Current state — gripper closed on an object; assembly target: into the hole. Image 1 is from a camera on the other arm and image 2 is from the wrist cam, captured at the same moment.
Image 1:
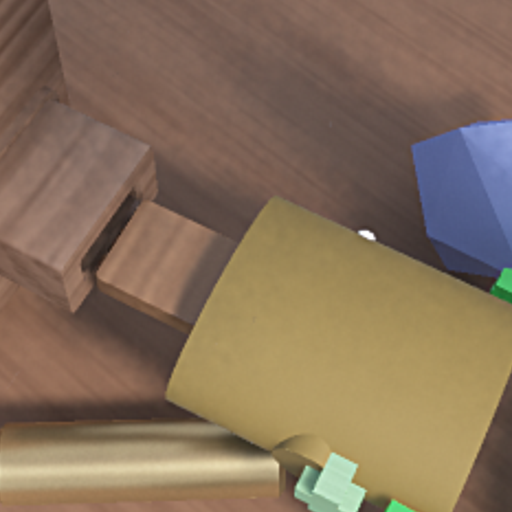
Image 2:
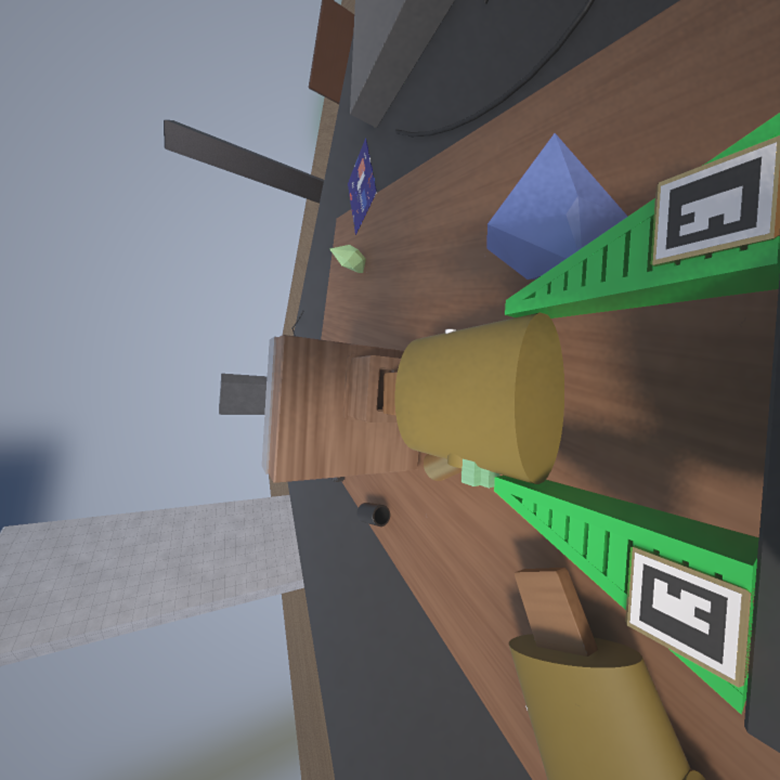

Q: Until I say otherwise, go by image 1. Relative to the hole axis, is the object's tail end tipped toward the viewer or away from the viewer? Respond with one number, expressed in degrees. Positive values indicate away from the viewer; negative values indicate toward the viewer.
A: 3.8
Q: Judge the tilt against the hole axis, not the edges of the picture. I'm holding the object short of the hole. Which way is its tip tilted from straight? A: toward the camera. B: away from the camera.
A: A
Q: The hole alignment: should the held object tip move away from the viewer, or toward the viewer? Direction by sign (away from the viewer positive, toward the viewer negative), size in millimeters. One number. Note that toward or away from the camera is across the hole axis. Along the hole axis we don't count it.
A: 0
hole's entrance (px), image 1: (112, 229)
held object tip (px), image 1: (120, 243)
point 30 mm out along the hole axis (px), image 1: (233, 289)
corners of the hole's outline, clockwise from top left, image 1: (138, 183), (140, 200), (86, 276), (82, 260)
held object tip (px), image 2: (388, 393)
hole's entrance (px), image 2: (385, 389)
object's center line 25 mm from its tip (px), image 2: (417, 394)
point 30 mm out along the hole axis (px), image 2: (416, 392)
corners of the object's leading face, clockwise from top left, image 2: (384, 374), (394, 374), (393, 412), (383, 412)
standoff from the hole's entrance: 3 mm
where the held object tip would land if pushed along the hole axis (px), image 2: (386, 393)
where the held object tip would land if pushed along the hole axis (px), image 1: (108, 237)
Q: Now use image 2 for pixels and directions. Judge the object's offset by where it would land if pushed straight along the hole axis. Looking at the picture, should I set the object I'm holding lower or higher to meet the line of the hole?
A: higher
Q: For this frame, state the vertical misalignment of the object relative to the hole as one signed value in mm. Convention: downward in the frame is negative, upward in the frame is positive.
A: -2 mm
